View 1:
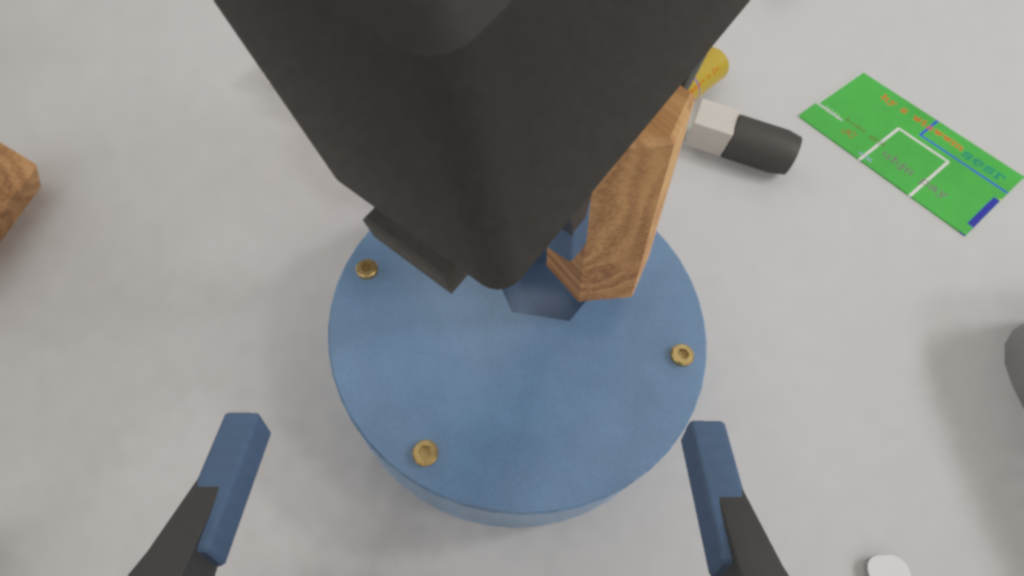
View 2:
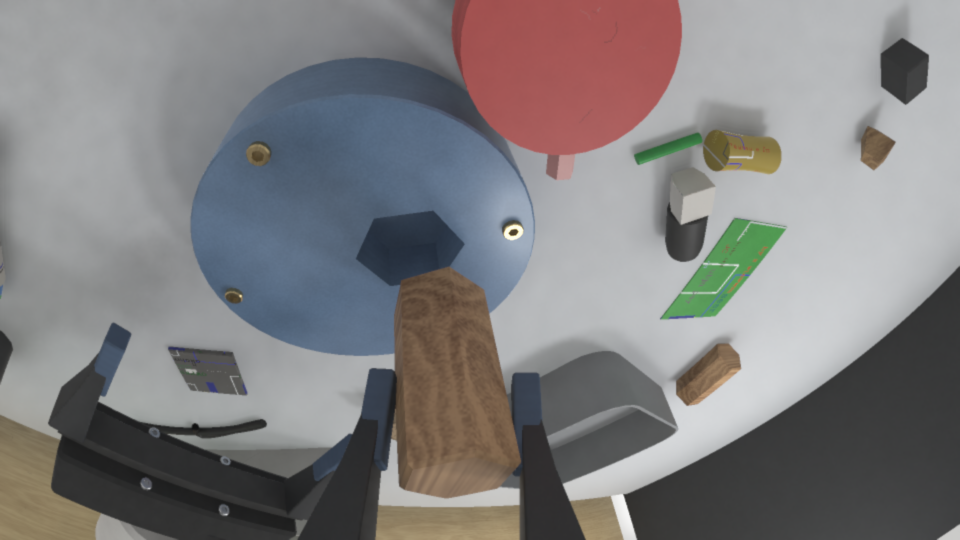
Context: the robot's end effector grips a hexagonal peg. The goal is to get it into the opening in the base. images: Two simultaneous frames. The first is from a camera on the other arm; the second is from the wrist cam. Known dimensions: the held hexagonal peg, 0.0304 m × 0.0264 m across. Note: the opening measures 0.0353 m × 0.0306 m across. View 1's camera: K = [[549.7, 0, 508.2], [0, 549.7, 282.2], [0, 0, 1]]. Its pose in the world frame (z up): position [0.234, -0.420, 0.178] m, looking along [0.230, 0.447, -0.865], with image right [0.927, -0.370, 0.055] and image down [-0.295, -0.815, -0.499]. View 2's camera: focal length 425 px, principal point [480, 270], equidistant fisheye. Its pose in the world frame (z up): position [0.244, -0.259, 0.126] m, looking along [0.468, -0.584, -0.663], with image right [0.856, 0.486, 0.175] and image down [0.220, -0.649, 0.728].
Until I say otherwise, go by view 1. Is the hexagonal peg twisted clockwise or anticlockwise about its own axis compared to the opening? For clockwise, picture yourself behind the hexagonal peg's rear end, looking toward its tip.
Anticlockwise
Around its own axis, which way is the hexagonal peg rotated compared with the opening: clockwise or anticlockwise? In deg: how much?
Anticlockwise, 12 degrees
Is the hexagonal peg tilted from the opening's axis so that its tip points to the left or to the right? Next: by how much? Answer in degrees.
Right, 6 degrees
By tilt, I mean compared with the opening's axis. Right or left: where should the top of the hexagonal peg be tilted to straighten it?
right
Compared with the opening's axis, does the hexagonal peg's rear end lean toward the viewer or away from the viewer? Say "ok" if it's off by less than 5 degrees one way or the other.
ok
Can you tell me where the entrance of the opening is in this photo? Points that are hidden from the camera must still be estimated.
[546, 273]
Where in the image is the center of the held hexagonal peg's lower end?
[597, 263]
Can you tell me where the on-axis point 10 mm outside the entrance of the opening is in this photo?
[549, 256]
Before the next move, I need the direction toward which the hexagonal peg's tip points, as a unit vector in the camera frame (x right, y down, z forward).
[0.05, 0.53, 0.85]
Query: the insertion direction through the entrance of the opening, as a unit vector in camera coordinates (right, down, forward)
[-0.06, 0.50, 0.86]
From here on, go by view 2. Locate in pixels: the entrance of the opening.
[409, 251]
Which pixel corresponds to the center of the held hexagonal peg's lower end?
[438, 299]
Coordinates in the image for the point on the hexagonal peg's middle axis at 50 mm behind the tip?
[454, 441]
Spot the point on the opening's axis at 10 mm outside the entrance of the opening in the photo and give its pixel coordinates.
[412, 274]
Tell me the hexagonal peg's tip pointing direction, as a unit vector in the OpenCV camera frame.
[-0.14, -0.66, 0.74]
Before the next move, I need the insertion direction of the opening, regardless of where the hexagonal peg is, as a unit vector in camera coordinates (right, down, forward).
[-0.18, -0.73, 0.66]
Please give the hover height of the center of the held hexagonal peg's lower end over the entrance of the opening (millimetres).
10.9 mm
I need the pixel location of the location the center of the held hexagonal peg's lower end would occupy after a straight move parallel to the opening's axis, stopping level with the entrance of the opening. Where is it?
[434, 274]
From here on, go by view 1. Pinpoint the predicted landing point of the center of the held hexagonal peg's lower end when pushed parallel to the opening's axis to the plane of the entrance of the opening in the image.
[590, 281]
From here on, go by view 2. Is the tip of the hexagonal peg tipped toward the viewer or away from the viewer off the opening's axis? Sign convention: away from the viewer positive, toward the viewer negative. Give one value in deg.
6
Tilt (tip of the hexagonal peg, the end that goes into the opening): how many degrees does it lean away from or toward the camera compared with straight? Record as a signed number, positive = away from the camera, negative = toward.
6°
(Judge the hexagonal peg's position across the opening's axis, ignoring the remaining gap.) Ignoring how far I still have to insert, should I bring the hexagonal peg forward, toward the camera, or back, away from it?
I should bring it forward.
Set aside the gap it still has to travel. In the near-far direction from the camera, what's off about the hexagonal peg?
It's too far from the camera.
